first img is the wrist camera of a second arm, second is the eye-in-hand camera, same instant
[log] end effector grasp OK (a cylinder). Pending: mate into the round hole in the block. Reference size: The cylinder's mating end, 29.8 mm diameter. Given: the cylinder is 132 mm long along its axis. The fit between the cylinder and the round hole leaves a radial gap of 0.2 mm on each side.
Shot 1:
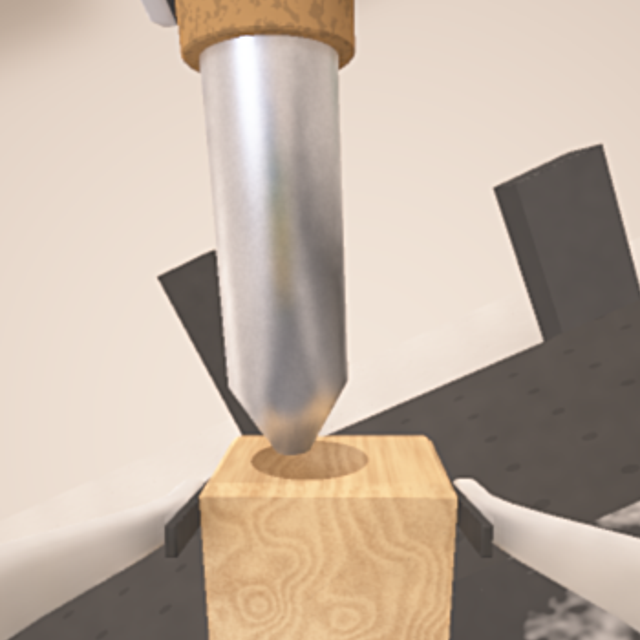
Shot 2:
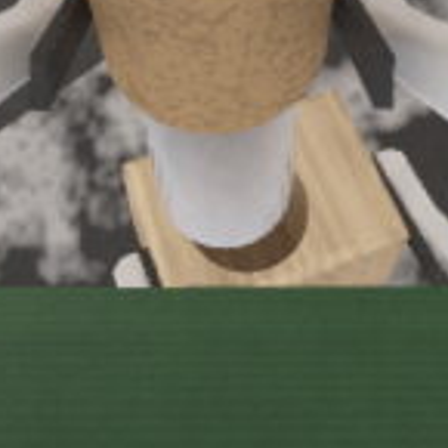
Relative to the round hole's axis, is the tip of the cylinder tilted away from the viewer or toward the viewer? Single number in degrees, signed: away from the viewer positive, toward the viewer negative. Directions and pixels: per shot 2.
1
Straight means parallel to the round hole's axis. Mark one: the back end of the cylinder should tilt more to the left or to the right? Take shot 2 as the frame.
right
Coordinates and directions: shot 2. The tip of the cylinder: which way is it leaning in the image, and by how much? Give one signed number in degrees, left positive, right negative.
-2°
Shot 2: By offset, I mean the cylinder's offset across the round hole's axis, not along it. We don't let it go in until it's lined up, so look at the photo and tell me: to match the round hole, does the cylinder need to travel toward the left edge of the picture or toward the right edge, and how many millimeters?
Toward the right edge, 5 mm
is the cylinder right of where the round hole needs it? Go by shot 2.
no
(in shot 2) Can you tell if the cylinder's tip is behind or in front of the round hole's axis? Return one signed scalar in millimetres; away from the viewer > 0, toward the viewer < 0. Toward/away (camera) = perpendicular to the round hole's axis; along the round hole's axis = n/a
-1
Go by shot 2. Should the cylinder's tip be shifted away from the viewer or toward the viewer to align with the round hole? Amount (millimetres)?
away, 1 mm
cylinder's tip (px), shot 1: x=293, y=449
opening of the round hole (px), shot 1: x=309, y=458
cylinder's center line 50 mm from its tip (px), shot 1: x=280, y=248
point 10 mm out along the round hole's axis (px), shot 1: x=309, y=421
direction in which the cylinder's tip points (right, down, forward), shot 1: [0.04, 0.96, 0.28]
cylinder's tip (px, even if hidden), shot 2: x=226, y=206
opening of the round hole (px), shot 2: x=246, y=208
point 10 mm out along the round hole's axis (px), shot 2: x=247, y=193
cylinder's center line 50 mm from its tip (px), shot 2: x=221, y=122
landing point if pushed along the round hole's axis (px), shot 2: x=226, y=209
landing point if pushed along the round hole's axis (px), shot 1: x=293, y=456
